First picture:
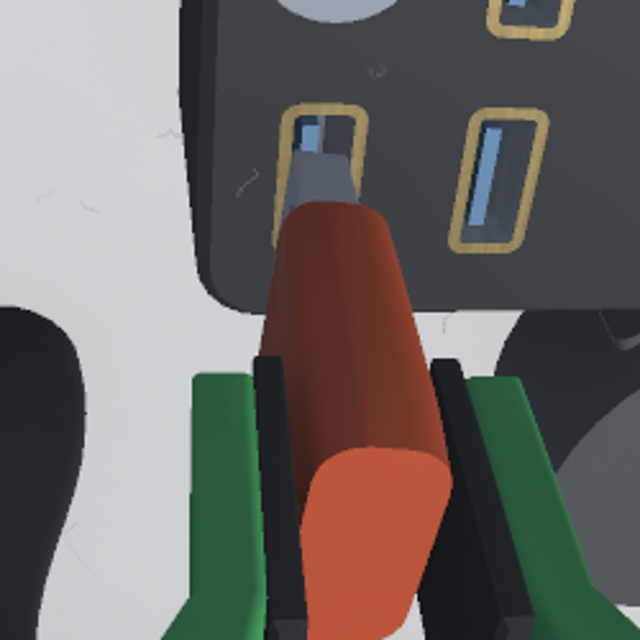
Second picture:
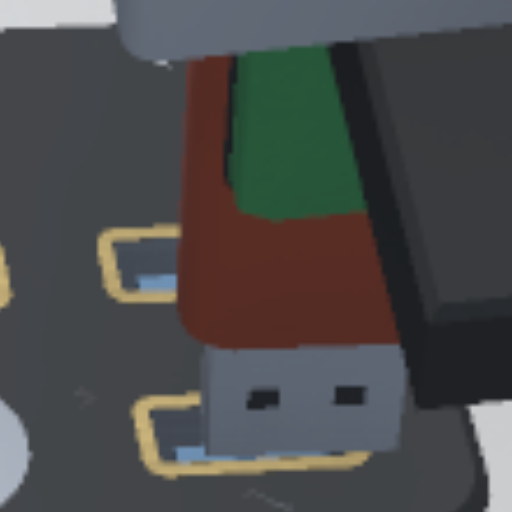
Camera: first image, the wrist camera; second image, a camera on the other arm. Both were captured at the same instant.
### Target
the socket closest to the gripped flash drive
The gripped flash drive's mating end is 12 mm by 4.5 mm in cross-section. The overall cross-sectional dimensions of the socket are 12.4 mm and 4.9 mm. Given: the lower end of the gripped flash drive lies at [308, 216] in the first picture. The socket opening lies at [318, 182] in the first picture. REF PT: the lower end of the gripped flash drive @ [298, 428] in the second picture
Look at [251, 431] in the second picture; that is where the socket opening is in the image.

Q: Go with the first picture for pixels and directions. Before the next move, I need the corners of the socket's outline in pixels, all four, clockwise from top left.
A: [294, 115], [356, 115], [341, 244], [284, 244]
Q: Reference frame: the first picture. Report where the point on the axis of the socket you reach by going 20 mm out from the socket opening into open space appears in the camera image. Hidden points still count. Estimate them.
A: [362, 339]
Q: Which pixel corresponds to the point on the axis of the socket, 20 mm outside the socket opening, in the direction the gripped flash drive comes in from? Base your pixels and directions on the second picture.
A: [293, 196]
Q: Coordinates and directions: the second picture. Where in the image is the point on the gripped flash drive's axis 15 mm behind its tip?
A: [313, 267]
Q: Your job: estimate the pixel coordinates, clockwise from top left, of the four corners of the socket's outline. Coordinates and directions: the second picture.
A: [147, 408], [340, 398], [355, 454], [160, 465]
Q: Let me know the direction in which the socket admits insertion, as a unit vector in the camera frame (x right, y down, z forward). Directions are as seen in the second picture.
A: [-0.03, 0.62, 0.79]
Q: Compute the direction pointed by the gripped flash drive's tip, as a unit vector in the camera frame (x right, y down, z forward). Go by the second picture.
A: [0.05, 0.55, 0.83]
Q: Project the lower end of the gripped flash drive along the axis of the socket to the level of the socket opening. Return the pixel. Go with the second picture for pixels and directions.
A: [296, 438]
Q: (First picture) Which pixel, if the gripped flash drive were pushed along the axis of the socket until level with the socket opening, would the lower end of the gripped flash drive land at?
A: [306, 210]
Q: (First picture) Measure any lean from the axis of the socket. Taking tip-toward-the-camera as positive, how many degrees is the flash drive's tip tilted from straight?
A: -6 degrees
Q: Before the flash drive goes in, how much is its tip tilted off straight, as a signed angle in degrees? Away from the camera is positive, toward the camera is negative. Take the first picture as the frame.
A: +6°
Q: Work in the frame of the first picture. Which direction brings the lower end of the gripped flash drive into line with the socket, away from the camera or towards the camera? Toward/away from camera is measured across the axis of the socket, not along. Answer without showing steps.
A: Towards
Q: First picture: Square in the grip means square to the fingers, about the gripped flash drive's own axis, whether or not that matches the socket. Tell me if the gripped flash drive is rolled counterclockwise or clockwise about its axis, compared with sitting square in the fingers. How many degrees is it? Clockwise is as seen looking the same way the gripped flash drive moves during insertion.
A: Clockwise, 5°
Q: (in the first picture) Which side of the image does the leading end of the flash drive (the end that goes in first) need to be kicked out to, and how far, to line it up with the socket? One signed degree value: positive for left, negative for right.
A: 2°
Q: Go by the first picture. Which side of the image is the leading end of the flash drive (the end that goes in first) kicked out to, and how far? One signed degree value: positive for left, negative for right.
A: -2°
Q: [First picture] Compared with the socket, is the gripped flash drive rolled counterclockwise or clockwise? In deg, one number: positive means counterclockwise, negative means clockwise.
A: -5
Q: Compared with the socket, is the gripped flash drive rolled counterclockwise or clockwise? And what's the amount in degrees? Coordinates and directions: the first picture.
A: Clockwise, 5°
